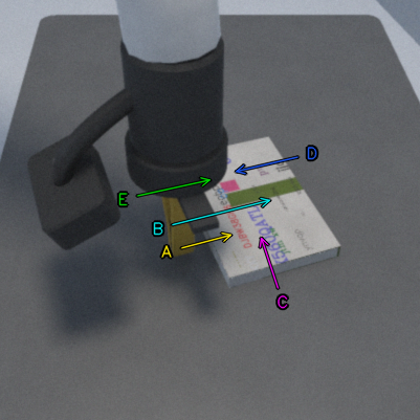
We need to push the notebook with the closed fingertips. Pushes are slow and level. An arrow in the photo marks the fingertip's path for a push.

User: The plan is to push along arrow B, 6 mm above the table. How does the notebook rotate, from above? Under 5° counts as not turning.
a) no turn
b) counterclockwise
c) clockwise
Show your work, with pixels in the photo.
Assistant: The push goes from (172, 224) to (269, 200).
In the photo, it goes mostly right.
The center of mass is at (250, 204).
The push's line passes through the center of mass.
Pushing right, through the center of mass, slides it with almost no turn.
Answer: a
